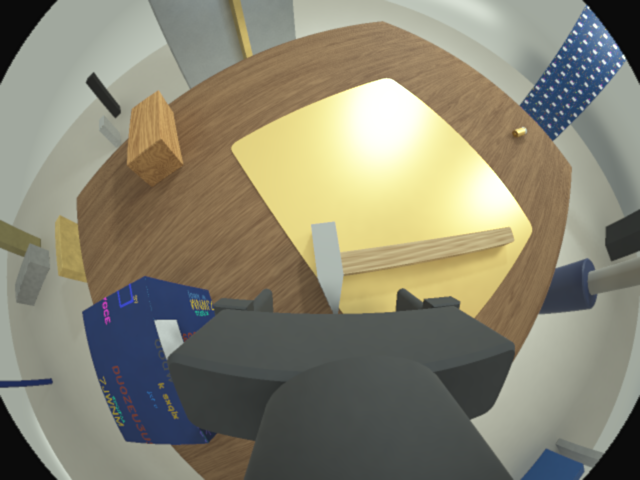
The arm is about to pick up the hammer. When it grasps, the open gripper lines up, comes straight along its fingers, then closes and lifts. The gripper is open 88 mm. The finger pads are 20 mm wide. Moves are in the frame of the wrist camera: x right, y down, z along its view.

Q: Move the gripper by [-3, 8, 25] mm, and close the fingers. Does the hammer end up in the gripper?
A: Yes.

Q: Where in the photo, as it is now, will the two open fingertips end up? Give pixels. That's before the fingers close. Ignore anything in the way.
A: [275, 303] and [381, 303]

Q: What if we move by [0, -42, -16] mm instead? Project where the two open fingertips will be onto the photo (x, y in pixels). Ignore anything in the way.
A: [266, 243] and [406, 244]

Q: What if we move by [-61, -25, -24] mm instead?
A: [178, 268] and [308, 274]
